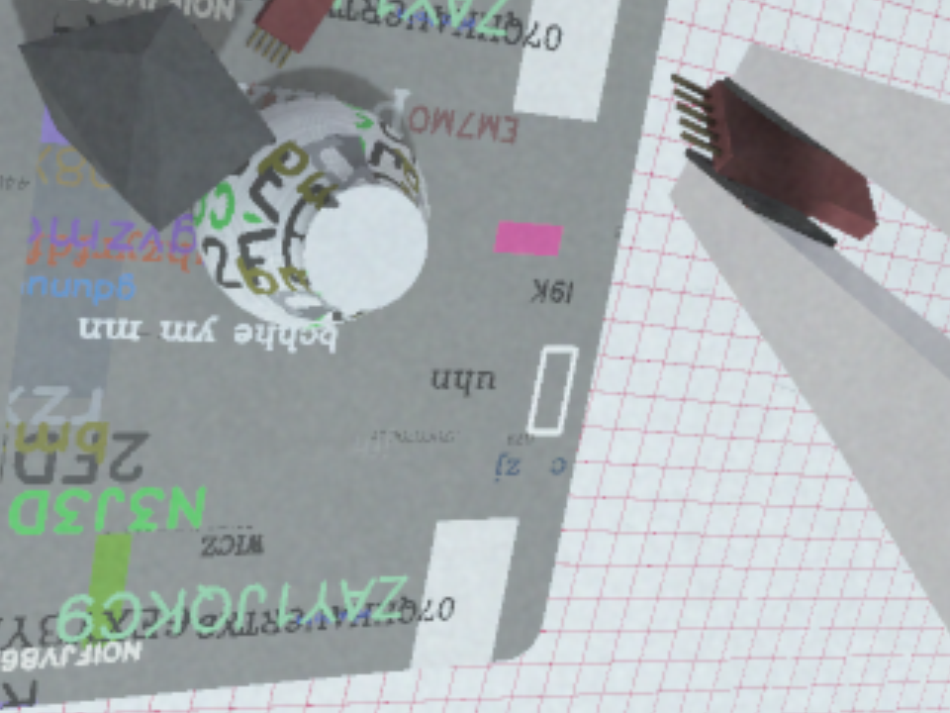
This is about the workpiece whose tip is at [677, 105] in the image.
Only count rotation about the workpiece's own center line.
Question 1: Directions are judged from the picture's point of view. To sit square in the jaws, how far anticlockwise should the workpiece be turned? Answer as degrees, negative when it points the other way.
29

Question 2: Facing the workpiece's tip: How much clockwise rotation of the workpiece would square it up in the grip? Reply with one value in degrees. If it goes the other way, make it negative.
-29

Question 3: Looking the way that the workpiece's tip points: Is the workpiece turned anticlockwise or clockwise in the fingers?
Anticlockwise

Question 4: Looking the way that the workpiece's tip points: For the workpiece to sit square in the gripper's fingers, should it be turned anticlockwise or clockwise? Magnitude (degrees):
29 degrees clockwise

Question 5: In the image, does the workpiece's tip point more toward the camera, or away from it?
Toward
